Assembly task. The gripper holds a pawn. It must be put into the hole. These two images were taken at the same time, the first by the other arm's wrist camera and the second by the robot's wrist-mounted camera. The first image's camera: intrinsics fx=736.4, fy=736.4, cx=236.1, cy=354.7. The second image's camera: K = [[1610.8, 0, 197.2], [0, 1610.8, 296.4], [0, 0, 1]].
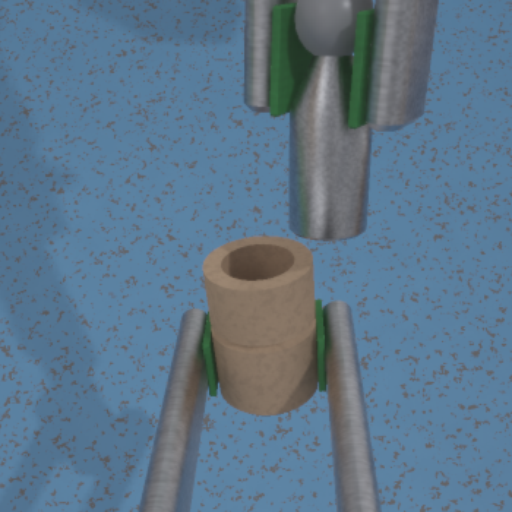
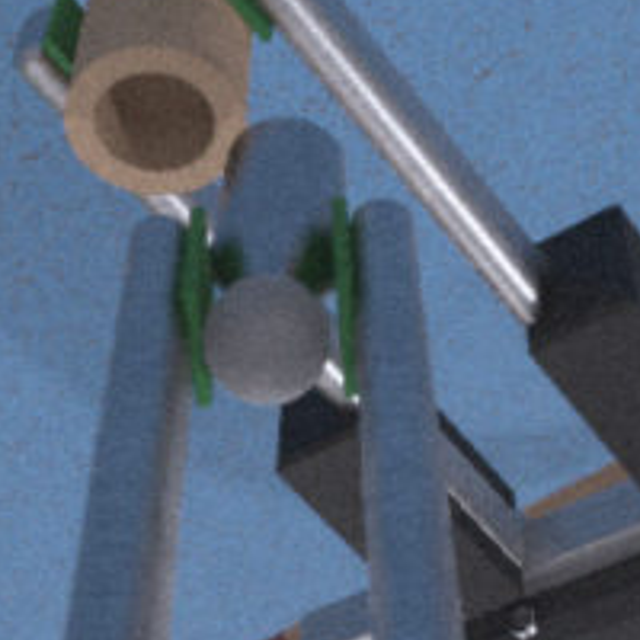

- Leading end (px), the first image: [327, 229]
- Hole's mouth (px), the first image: [257, 261]
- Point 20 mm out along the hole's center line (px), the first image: [248, 162]
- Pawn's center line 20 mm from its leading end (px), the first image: [331, 109]
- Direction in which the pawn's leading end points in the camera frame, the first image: [0.03, 0.88, 0.47]
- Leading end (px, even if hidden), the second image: [286, 168]
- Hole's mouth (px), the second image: [154, 123]
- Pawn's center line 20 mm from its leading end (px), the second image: [275, 263]
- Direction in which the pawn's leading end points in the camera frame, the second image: [0.10, -0.54, 0.83]
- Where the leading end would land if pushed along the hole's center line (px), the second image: [288, 116]
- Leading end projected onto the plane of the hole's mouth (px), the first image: [328, 279]
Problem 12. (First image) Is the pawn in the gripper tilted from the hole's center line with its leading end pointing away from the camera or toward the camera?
Toward
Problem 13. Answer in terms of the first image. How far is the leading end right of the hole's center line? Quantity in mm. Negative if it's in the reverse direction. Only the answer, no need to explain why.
13
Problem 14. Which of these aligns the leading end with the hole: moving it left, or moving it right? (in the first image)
Left
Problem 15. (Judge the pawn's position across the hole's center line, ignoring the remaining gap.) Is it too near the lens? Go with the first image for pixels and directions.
Yes
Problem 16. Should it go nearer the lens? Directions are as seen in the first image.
No
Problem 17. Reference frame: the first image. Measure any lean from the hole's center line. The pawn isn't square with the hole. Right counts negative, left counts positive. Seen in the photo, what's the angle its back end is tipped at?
-4°
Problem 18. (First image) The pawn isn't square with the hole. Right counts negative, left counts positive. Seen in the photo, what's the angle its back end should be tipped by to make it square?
4°
